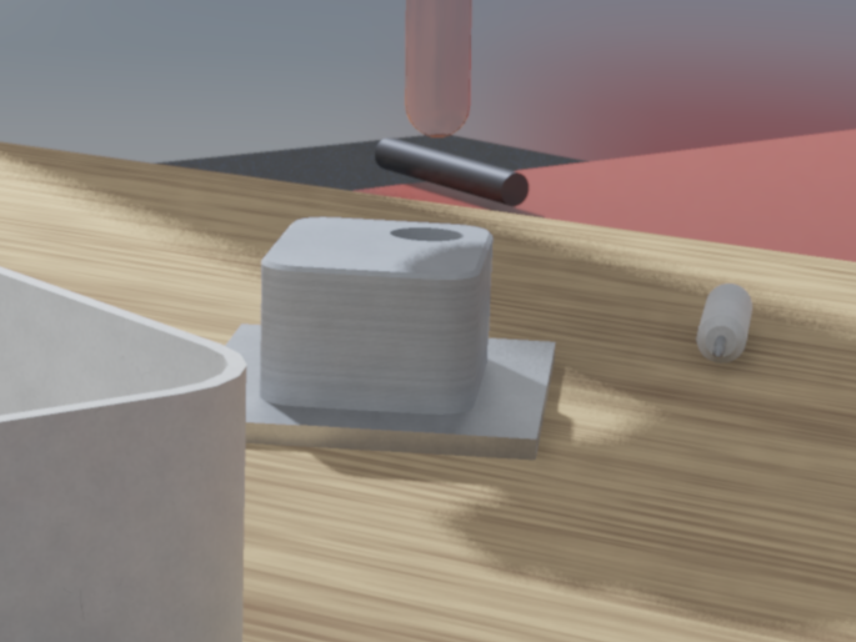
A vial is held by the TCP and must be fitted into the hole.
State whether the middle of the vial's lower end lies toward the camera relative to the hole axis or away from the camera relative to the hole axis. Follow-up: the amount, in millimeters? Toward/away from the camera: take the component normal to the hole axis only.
1.4 mm toward

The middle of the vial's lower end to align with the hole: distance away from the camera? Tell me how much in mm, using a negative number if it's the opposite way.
1.4

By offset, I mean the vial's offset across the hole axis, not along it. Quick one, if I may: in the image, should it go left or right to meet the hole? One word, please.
left

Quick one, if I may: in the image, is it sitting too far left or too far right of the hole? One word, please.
right
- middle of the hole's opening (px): (426, 234)
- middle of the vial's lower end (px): (437, 136)
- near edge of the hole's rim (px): (426, 241)
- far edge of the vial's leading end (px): (437, 135)
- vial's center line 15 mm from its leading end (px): (438, 64)
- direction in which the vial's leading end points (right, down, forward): [-0.03, 0.96, 0.26]
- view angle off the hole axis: 79.2 degrees
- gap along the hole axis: 21.0 mm
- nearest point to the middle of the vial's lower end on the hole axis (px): (430, 135)
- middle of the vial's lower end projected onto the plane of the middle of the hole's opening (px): (433, 235)
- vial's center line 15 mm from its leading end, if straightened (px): (439, 64)
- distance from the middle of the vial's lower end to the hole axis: 2.0 mm
